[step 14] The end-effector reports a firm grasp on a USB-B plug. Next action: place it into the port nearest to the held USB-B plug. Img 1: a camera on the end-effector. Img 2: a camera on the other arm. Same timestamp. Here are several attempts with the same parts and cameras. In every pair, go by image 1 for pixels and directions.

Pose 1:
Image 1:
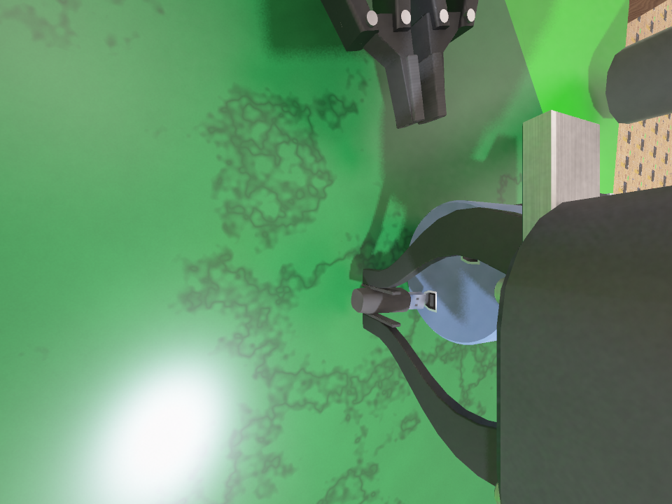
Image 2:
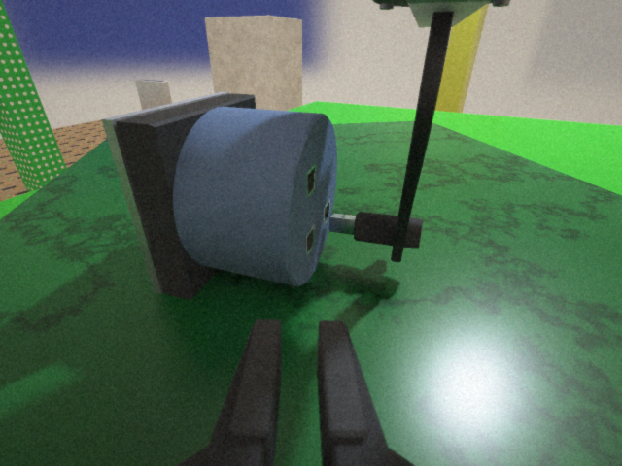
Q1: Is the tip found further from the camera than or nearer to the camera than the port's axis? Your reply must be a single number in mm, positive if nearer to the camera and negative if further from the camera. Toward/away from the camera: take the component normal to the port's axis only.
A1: -4.6
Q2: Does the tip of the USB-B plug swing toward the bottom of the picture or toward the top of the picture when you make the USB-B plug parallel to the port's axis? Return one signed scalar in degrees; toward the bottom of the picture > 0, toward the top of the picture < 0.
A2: -2.4
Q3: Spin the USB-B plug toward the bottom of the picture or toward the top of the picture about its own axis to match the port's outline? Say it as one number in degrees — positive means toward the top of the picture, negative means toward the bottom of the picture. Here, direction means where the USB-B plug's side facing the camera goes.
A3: +12.8
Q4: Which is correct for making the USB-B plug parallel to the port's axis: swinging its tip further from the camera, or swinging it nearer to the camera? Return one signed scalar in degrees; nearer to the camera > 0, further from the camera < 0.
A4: +4.8
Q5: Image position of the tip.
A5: (420, 299)
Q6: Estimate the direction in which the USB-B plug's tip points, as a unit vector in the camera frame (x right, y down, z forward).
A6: [0.91, 0.06, 0.42]
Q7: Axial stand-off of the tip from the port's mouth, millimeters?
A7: 2.5 mm

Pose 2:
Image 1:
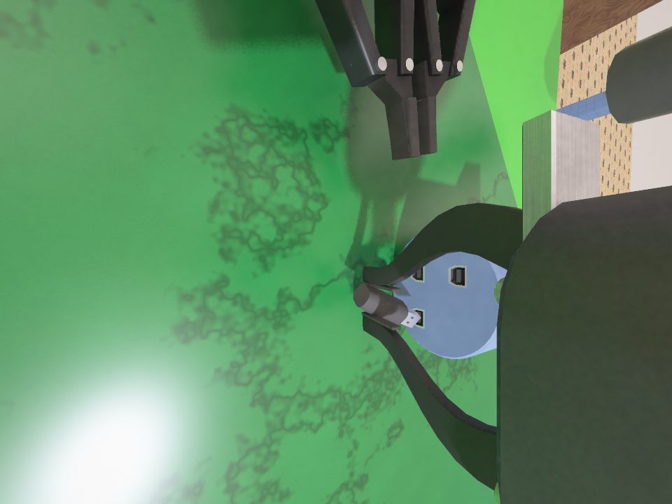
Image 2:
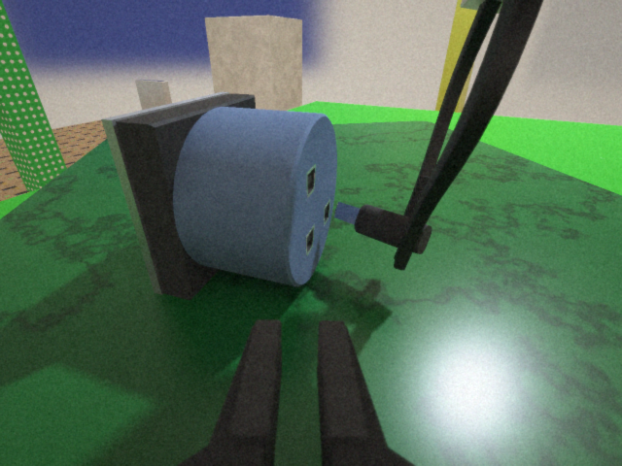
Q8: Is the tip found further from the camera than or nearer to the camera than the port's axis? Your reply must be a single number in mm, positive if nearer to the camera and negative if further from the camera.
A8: +2.7
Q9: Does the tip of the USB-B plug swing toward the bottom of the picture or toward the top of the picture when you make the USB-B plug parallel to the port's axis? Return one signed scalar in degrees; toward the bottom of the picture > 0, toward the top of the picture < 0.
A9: -21.7
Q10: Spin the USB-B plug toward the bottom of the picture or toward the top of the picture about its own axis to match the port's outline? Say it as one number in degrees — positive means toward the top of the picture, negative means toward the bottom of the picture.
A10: +31.2
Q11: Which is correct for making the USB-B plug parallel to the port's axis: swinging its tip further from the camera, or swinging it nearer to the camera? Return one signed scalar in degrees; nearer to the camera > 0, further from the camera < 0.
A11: +10.5
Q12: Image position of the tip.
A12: (413, 318)
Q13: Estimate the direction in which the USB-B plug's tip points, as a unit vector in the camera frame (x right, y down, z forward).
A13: [0.77, 0.41, 0.49]
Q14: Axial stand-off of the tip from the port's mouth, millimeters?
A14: 6.3 mm
